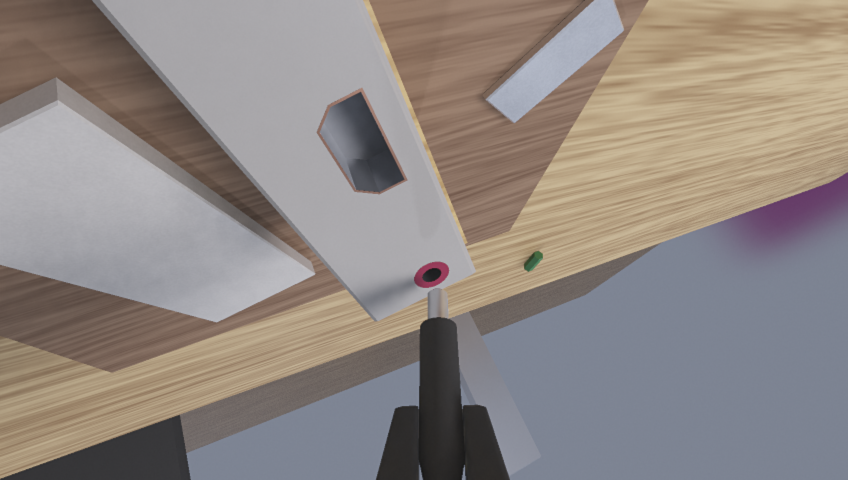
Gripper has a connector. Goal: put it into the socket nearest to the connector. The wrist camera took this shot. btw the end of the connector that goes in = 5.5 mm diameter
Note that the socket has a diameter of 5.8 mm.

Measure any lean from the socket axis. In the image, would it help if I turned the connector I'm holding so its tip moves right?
No

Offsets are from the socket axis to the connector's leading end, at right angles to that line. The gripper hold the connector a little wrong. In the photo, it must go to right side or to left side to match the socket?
Right side
